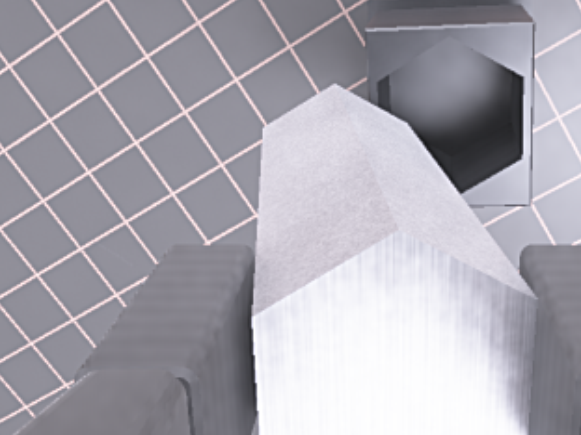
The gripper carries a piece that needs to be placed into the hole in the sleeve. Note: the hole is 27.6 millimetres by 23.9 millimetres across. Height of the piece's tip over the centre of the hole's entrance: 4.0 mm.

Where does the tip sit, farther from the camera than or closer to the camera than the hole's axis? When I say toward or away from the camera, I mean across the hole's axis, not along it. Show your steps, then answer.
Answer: Tip at (336, 165), hole at (450, 120)
Gap along the axis ≈ 4.0 mm
Pushed straight in, it lands at (339, 159)
Its miss has a component of 63.1 px farther from the camera
Scale that way ≈ 5.76 px/mm
Offset = 63.1 / 5.76 = 11.0 mm
Final answer: farther

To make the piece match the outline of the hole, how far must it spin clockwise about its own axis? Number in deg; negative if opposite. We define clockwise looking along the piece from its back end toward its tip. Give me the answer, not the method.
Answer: -3

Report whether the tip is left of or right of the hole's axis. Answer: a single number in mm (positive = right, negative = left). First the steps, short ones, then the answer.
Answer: Tip at (336, 165), hole at (450, 120)
Gap along the axis ≈ 4.0 mm
Pushed straight in, it lands at (339, 159)
Its miss has a component of 99.0 px left
Scale that way ≈ 5.93 px/mm
Offset = 99.0 / 5.93 = 16.7 mm
Final answer: -16.7

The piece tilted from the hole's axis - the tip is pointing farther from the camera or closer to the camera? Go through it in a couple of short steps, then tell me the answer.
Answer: Tip at (336, 165)
50 mm back along its center line: (370, 282)
If it were straight, that would be at (278, 297)
The difference has a component of 30.6 px closer to the camera
At about 8.2 px/mm, that's 30.6 / 8.2 = 3.7 mm
Its back end leans asin(3.7 / 50) = 4° that way, so its tip points farther from the camera
Final answer: farther

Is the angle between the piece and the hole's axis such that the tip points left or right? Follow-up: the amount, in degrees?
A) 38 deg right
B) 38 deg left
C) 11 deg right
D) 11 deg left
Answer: D

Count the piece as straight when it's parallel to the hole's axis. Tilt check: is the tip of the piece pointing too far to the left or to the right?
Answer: left

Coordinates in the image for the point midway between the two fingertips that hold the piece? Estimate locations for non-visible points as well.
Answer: (387, 324)

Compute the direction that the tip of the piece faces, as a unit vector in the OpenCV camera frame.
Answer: [-0.13, -0.35, 0.93]

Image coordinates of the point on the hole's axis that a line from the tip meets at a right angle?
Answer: (450, 126)
